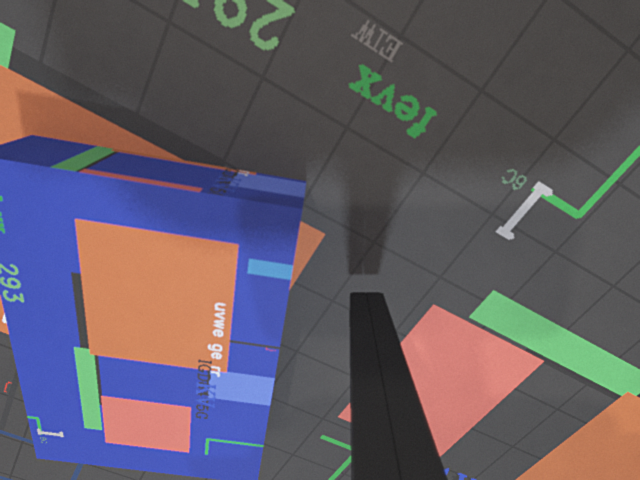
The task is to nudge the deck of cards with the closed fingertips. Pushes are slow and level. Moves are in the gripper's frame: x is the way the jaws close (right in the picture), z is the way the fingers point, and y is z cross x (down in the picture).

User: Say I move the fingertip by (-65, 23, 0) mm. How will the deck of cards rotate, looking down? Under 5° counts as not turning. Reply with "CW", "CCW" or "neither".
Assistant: CW

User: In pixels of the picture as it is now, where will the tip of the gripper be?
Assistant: (121, 369)

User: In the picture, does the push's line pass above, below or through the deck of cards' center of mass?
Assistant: Below it

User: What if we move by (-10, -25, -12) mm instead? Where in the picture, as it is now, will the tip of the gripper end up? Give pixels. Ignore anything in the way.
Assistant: (325, 231)
